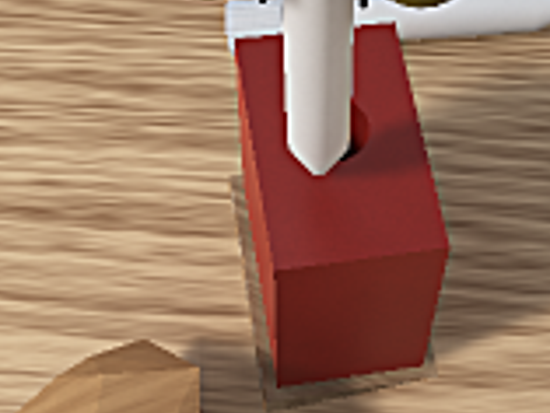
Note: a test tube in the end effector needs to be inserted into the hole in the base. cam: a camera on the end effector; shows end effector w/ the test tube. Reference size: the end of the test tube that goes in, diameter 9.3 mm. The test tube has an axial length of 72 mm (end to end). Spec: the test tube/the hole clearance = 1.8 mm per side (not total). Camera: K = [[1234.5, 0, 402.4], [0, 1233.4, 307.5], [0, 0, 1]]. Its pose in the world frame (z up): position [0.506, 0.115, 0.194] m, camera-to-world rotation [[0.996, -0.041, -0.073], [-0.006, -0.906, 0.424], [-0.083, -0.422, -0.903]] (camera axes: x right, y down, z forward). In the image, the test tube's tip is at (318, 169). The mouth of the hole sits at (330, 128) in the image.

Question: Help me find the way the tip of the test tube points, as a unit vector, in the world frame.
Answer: [-0.14, -0.03, -0.99]
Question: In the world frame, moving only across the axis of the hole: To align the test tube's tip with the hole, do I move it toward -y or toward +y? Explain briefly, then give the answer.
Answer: Move to the right ≈ 1.5 mm, along [0.99, -0.01, -0.16]
Move further from the camera ≈ 9.6 mm, along [0.01, 1.00, -0.03]
y: 1.5 × -0.01 + 9.6 × 1.0 = 9.6 mm
Final answer: +y
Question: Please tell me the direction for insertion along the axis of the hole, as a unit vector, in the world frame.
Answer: [-0.16, -0.03, -0.99]
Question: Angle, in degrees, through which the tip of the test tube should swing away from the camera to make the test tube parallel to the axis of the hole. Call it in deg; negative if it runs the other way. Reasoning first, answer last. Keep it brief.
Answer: If it were straight, the test tube would be seen about 33° from end-on
It's seen about 33° from end-on
Its back end leans 33 - 33 = 0°
Final answer: 0
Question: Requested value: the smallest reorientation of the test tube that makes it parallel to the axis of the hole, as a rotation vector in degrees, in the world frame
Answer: [0, 1, 0]
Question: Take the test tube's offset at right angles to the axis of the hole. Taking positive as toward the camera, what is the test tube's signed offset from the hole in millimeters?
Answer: +9.6 mm
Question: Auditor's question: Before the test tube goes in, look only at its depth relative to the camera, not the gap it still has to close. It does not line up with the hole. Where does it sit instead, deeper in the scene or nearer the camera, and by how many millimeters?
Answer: Nearer the camera, 9.6 mm
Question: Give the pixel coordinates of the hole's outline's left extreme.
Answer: (290, 126)
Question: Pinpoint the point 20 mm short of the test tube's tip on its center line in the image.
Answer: (318, 91)
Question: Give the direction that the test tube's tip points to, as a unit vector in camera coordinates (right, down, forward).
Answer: [-0.06, 0.45, 0.89]
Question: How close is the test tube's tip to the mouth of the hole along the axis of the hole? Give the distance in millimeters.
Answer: 2.6 mm
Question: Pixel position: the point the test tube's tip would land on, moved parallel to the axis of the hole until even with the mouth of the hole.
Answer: (318, 178)
